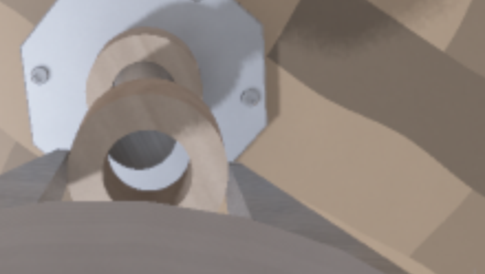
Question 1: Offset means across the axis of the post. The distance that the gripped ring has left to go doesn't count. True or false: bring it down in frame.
False

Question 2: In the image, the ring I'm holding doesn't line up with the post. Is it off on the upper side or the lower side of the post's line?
lower

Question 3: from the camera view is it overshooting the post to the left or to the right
to the right
